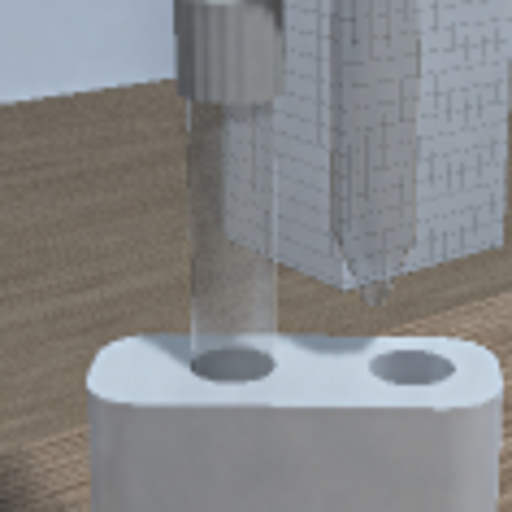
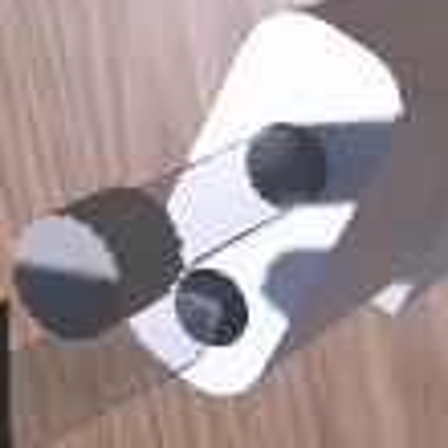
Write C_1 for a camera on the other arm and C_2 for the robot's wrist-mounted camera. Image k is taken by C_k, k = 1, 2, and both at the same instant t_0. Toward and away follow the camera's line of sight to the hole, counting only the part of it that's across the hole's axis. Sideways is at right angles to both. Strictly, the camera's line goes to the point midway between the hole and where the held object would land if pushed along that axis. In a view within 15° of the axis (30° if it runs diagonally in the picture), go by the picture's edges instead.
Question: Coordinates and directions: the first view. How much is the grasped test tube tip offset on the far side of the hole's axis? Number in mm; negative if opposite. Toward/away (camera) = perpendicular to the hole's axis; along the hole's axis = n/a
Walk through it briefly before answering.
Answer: The first view: leading end at (374, 301), hole at (411, 367)
The second view: leading end at (210, 309), hole at (210, 307)
Let g be the gap along the axis, d the offset away from the first view's camera, and s the offset to the right in the first view
s ≈ -6.1 mm
In the first view it looks 10.2 mm out along the axis: 0.91 g + 0.4 d + 0.01 s = 10.2
In the second view it looks 0.1 mm across the axis (down is positive): 0.91 d + 0.41 s = 0.1
Solving: g = 10.0 mm, d = 2.9 mm
=> 2.9
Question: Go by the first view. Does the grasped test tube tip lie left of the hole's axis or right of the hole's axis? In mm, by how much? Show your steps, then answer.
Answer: Leading end at (374, 301), hole at (411, 367)
Gap along the axis ≈ 9.9 mm
Pushed straight in, it lands at (373, 359)
Its miss has a component of 37.7 px left
Scale that way ≈ 6.16 px/mm
Offset = 37.7 / 6.16 = 6.1 mm
=> left, 6.1 mm
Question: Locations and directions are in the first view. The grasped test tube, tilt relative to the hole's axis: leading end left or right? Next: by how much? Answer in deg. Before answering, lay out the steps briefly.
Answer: Leading end at (374, 301)
30 mm back along its center line: (374, 122)
If it were straight, that would be at (378, 119)
The difference has a component of 3.0 px left
At about 6.44 px/mm, that's 3.0 / 6.44 = 0.5 mm
Its tail end leans asin(0.5 / 30) = 1° that way, so its leading end points right
=> right, 1°
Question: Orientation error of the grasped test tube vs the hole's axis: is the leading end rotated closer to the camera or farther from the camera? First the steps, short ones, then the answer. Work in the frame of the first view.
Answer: If it were straight, the grasped test tube would be seen about 69° from end-on
It's seen about 66° from end-on
Its tail end leans 69 - 66 = 3° closer to the camera, so its leading end points farther from the camera
=> farther
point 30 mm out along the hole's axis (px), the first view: (415, 187)
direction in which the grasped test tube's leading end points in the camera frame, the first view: [0.00, 0.95, 0.31]
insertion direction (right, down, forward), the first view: [-0.01, 0.96, 0.27]
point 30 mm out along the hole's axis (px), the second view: (110, 368)
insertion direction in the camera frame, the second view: [0.60, -0.29, 0.75]
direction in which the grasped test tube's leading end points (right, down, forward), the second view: [0.63, -0.25, 0.74]
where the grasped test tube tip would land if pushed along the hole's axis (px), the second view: (240, 290)
